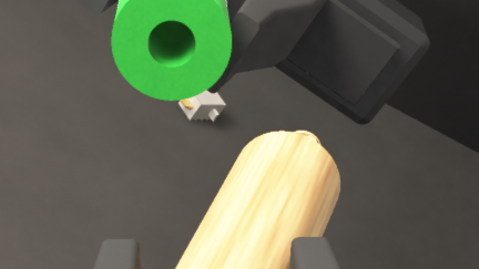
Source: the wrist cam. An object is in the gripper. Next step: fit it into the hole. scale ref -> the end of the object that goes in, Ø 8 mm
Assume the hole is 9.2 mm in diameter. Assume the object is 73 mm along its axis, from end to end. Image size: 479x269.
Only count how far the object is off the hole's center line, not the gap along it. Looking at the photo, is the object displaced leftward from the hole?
No

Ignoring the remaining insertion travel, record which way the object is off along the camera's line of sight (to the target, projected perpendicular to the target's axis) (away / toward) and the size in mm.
Away, 25.4 mm

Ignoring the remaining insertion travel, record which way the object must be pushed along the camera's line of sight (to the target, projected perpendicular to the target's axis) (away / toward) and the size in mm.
Toward, 25.4 mm

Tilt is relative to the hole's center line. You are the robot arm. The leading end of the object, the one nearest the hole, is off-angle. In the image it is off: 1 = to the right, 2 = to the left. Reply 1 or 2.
1
